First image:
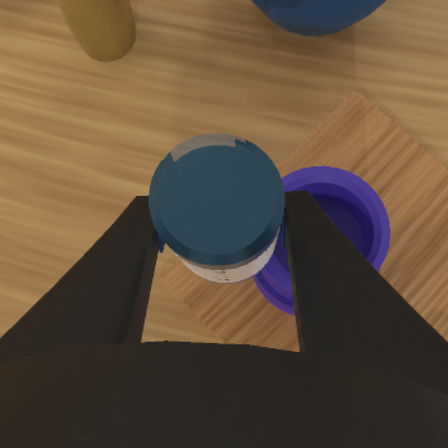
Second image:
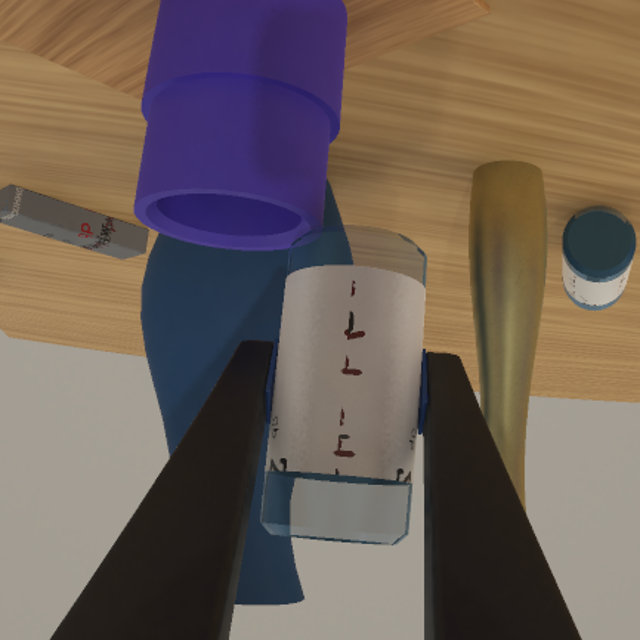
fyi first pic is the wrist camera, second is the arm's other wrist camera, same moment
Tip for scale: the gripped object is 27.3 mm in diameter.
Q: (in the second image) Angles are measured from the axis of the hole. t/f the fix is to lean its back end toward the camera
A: false
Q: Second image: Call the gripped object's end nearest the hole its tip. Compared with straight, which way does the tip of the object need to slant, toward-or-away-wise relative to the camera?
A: Toward the camera
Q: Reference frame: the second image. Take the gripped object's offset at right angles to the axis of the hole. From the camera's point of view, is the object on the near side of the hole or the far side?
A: The near side.
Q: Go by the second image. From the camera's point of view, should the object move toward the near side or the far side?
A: Toward the far side.
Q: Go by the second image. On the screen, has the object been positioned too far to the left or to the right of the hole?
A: It has been positioned too far to the right.
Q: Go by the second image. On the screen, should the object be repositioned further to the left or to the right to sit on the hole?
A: It should be repositioned further to the left.
